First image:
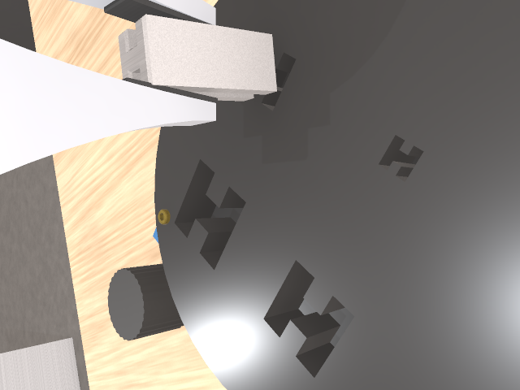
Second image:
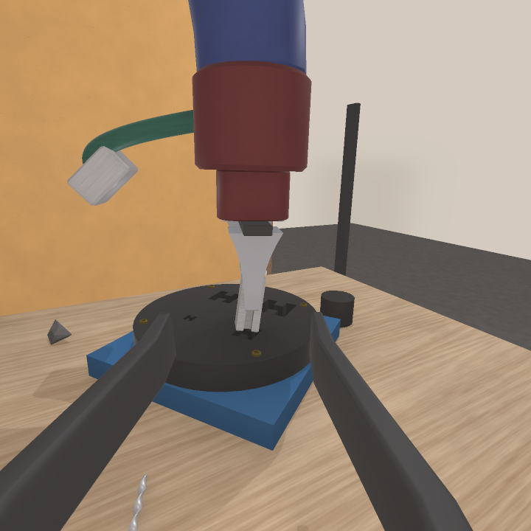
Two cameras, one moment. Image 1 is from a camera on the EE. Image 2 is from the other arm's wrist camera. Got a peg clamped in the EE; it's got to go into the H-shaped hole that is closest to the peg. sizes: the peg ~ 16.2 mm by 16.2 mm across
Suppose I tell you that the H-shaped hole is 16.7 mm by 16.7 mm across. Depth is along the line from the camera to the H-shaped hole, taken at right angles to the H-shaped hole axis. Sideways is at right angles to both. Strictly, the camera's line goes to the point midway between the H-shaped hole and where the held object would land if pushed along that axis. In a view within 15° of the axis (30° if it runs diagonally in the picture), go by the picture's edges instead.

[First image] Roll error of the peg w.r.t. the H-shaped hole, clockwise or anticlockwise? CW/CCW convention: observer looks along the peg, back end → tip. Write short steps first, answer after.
Across its tip, its midline runs from x=256, y=45 to x=261, y=94
Matched to the H-shaped hole, that would run from x=265, y=45 to x=252, y=92
So it's rolled about 34° anticlockwise
Final answer: anticlockwise
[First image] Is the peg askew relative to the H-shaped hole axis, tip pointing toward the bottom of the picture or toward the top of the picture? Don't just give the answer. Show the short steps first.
Tip at x=259, y=69
30 mm back along its center line: x=169, y=61
If it were straight, that would be at x=177, y=43
The difference has a component of 19.7 px toward the bottom of the picture
At about 4.02 px/mm, that's 19.7 / 4.02 = 4.9 mm
Its back end leans asin(4.9 / 30) = 9° that way, so its tip points toward the top of the picture
Final answer: up
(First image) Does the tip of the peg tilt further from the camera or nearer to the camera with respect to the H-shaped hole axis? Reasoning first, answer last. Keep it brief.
If it were straight, the peg would be seen about 46° from end-on
It's seen about 51° from end-on
Its back end leans 51 - 46 = 5° further from the camera, so its tip points nearer to the camera
Final answer: nearer
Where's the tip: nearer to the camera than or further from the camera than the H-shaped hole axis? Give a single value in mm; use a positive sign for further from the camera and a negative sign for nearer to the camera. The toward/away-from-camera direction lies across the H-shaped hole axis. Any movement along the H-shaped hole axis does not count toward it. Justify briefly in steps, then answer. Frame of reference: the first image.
The first image: tip at x=259, y=69, H-shaped hole at x=267, y=75
The second image: tip at x=246, y=327, H-shaped hole at x=246, y=332
Let g be the gap along the axis, d the offset away from the first image's camera, and s the offset downward in the first image
s ≈ -0.8 mm
In the first image it looks 2.8 mm out along the axis: 0.71 g + 0.71 d = 2.8
In the second image it looks 3.3 mm out along the axis: 0.89 g - 0.15 d + 0.44 s = 3.3
Solving: g = 4.1 mm, d = -0.1 mm
Final answer: -0.1
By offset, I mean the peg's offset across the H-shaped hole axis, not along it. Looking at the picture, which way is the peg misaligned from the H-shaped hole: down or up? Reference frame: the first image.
Up
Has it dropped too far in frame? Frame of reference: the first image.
No
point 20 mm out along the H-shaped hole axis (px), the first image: x=218, y=59
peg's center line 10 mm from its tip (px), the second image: x=248, y=314
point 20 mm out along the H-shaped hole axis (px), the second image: x=246, y=307
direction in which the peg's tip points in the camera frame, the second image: [-0.14, 0.98, 0.12]
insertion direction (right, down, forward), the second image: [-0.02, 0.97, 0.26]
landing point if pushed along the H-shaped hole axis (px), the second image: x=246, y=332
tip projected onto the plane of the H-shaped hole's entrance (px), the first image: x=268, y=72
